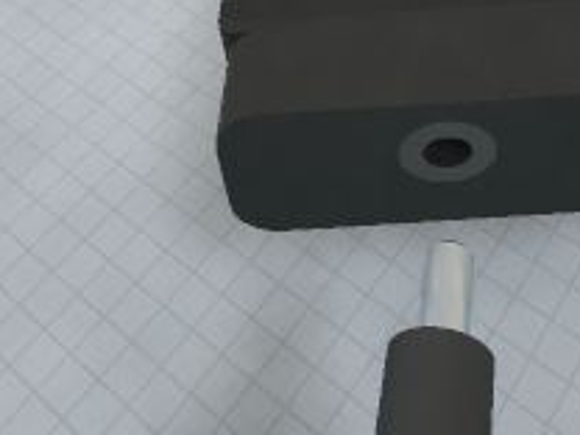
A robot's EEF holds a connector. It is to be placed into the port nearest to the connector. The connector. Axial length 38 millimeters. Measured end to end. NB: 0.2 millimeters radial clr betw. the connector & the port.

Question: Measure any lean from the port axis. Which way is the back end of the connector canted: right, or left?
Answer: It's canted left.
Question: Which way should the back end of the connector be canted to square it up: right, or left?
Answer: It should be canted right.
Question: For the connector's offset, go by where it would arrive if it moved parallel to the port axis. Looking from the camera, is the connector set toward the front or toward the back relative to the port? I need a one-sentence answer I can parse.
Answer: It is set toward the back.
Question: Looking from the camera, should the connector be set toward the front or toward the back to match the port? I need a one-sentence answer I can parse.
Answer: It should be set toward the front.
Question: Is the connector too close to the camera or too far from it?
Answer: Too far
